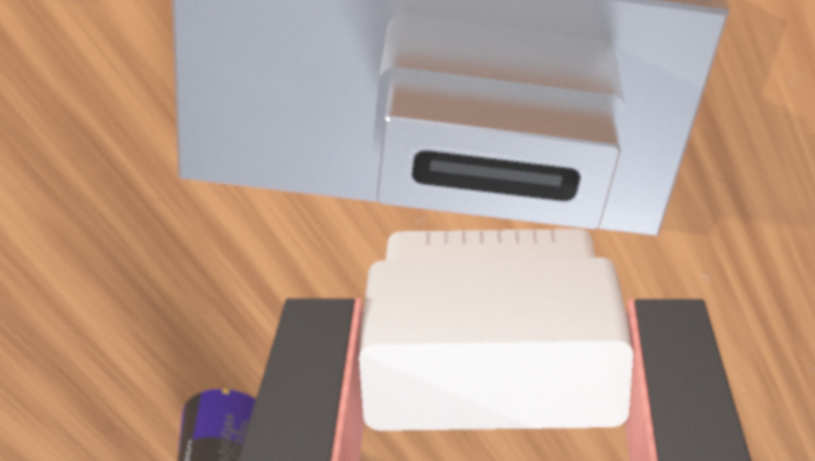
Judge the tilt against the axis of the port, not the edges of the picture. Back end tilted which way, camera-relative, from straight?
Toward the camera.

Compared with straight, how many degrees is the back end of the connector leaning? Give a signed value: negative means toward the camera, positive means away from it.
-9°

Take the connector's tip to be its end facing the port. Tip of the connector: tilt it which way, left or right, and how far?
2° to the right

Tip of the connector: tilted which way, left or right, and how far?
2° to the left

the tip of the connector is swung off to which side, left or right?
left

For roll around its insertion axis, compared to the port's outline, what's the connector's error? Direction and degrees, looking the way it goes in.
Counterclockwise 9°

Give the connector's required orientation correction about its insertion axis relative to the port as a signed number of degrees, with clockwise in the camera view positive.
9°

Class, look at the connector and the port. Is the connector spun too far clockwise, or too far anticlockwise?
anticlockwise

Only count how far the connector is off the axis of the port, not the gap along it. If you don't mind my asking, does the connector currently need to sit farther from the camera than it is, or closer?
farther

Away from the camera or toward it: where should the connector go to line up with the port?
Away from it

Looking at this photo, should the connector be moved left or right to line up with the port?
It should be moved right.

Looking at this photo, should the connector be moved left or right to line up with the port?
It should be moved right.

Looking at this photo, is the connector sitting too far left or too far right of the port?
It's sitting too far left.
